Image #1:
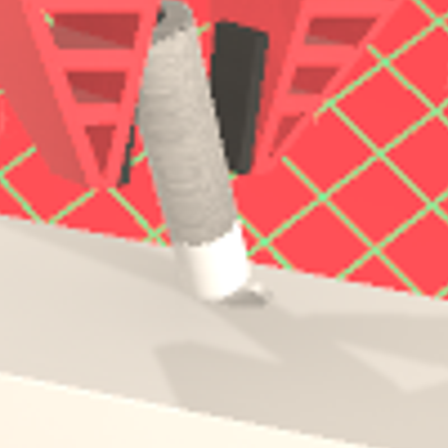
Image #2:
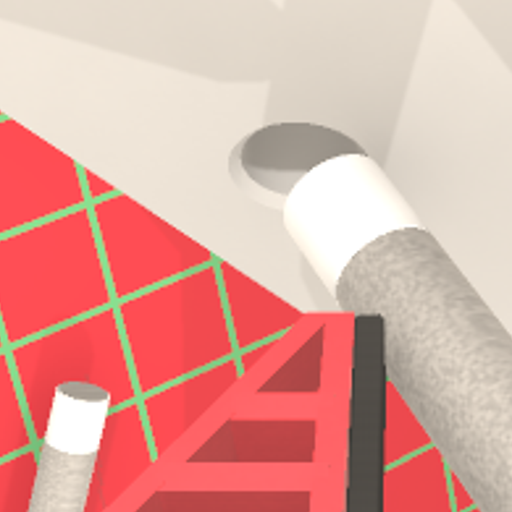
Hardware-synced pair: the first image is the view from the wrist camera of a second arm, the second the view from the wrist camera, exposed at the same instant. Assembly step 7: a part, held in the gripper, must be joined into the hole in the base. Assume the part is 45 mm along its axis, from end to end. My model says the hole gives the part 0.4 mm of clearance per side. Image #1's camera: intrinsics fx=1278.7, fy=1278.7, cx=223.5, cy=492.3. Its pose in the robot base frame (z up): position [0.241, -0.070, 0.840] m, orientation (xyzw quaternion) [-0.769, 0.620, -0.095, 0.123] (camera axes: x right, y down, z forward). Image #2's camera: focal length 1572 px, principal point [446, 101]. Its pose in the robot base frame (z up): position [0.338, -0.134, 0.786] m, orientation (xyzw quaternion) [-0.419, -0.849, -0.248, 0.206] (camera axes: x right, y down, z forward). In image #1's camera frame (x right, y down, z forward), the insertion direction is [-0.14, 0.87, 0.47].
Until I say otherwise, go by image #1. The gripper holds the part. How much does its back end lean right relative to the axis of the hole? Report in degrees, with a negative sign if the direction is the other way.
-17
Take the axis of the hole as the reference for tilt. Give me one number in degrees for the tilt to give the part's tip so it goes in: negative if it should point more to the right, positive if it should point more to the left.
+17°
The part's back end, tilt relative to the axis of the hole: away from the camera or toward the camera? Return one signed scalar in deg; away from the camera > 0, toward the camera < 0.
-26
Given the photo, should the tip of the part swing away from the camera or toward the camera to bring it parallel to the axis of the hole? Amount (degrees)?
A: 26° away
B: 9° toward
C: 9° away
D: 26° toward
D
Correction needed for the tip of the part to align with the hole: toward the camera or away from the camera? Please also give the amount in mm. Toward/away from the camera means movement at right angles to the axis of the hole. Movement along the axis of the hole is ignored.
2 mm away
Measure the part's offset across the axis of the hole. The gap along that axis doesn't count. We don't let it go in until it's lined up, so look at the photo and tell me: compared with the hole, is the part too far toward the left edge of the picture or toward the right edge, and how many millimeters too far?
Toward the left edge, 3 mm
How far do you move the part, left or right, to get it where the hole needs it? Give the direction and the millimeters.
3 mm right
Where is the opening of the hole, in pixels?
[231, 291]
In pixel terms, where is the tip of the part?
[215, 276]
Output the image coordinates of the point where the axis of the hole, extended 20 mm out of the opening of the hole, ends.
[251, 162]
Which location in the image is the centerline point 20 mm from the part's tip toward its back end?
[189, 171]
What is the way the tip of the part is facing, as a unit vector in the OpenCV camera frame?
[0.18, 0.60, 0.78]
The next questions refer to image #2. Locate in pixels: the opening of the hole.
[299, 169]
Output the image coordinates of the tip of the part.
[331, 195]
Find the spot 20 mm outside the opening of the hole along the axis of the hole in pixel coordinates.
[285, 348]
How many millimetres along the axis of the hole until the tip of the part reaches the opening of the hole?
3 mm
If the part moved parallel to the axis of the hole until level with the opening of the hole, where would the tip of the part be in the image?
[333, 174]
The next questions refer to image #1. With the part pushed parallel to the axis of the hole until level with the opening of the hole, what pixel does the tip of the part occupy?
[213, 291]
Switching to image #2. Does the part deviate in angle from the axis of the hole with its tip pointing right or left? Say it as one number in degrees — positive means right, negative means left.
-29
